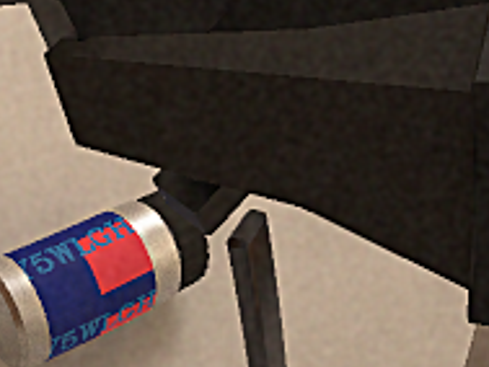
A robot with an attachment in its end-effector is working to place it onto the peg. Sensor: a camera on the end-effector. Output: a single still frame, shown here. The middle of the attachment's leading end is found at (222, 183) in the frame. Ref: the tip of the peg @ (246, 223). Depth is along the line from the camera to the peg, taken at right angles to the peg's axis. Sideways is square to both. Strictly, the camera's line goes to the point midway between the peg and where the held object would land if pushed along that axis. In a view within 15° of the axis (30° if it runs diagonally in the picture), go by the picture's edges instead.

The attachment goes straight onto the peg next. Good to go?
No. Tilt the attachment's tail end 10° right and 16° away from the camera, pivoting on its leading end. Turn it 23° counterclockwise, as seen from its tail end. Move the attachment 3.2 mm right and 1.4 mm towards the camera. Then guide it straight on.

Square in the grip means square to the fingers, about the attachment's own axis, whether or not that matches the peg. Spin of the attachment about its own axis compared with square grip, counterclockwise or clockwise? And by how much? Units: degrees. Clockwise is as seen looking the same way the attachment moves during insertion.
23° clockwise

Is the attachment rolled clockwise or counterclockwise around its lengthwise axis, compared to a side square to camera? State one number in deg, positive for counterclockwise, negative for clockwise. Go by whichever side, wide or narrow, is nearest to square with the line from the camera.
+21
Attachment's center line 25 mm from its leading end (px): (181, 109)
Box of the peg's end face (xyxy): [232, 209, 258, 238]

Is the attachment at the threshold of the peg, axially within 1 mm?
No
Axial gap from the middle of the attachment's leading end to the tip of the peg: 10.9 mm
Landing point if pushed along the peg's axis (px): (231, 223)
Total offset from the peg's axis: 3.5 mm
